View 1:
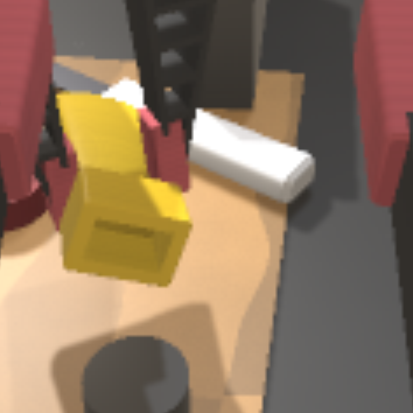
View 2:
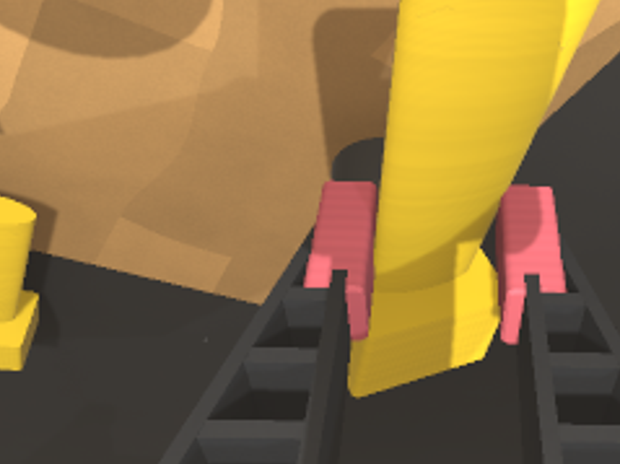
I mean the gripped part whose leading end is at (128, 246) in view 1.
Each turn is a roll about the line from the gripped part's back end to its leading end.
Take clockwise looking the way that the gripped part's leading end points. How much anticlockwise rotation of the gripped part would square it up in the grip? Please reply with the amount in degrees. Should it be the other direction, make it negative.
-27.0
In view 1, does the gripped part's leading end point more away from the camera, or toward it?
toward
